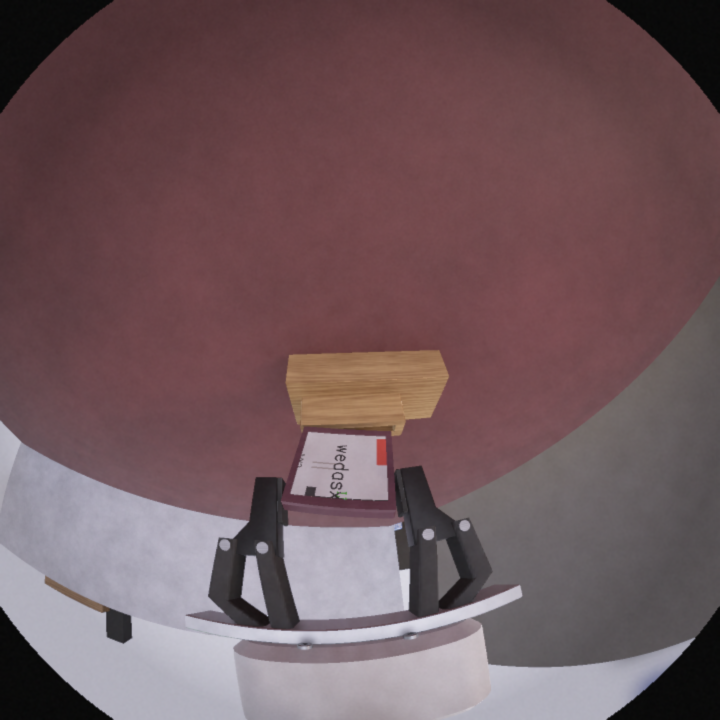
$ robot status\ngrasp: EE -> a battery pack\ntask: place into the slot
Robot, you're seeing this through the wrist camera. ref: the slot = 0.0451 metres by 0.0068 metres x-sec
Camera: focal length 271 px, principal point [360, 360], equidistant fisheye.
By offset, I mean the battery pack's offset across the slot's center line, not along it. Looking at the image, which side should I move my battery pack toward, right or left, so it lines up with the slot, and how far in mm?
Right, 3 mm

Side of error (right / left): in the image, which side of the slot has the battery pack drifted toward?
Left

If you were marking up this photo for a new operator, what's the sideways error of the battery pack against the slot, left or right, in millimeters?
Left, 3 mm

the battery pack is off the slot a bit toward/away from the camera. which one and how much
toward, 6 mm

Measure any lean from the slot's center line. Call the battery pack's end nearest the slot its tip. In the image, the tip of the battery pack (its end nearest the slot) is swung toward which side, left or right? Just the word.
right

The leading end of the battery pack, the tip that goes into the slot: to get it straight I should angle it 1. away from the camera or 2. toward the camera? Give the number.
2

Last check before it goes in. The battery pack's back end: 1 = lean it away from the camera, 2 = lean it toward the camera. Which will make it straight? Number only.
1
